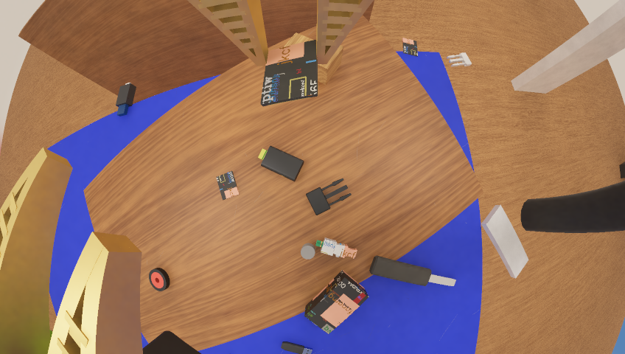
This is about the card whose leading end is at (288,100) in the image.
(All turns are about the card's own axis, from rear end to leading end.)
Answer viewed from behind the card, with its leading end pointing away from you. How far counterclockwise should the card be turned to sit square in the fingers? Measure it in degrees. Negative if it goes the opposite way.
16
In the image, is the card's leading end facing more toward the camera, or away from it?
toward
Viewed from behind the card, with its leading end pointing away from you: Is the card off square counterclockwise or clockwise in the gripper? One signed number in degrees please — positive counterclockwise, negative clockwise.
-16
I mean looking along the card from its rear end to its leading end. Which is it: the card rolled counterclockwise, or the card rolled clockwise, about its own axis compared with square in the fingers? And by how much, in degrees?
16° clockwise
